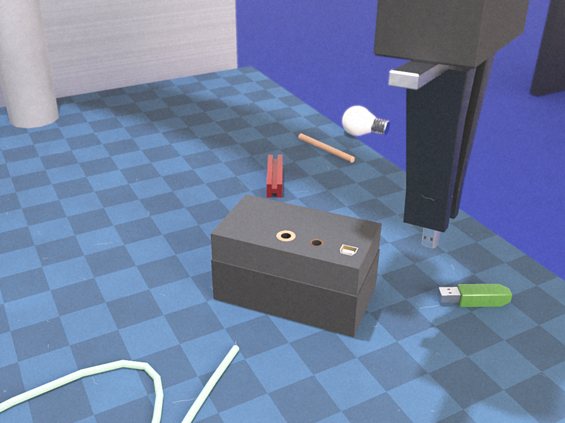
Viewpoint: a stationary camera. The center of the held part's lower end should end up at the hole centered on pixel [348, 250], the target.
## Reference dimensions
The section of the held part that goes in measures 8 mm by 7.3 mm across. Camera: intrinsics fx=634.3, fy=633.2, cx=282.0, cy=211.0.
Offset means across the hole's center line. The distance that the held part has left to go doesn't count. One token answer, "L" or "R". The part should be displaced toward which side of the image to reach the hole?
L

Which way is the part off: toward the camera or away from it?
Toward the camera, 6.1 mm.

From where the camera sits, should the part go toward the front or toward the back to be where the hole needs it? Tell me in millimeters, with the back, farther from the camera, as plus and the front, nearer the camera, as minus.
+6.1 mm

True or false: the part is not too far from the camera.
True
